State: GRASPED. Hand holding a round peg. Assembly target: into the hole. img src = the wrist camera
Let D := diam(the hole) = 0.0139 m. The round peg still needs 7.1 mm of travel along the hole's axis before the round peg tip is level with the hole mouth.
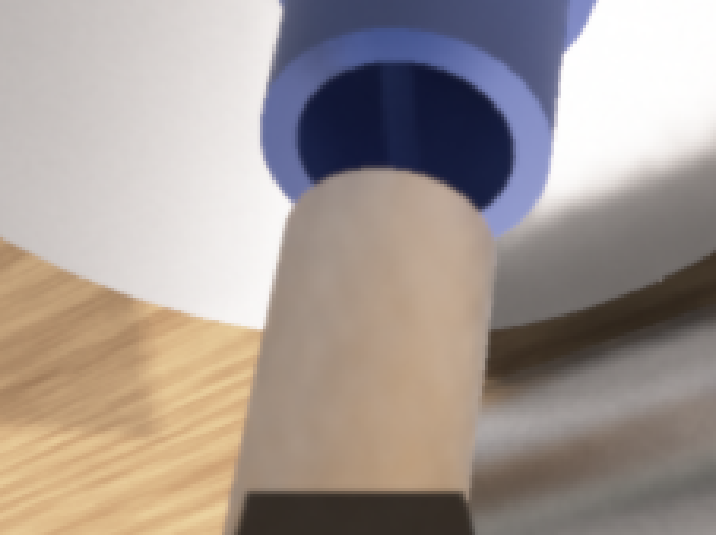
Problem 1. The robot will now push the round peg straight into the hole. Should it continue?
Yes. It's lined up and straight, so guide it straight in.
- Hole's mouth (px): (405, 149)
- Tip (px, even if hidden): (391, 234)
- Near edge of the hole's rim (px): (418, 62)
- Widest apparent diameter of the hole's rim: 221 px
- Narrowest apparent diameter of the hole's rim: 166 px
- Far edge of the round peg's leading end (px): (382, 292)
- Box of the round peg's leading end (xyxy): [309, 170, 474, 294]
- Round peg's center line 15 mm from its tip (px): (361, 427)
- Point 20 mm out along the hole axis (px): (365, 402)
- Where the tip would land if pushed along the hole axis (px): (405, 149)
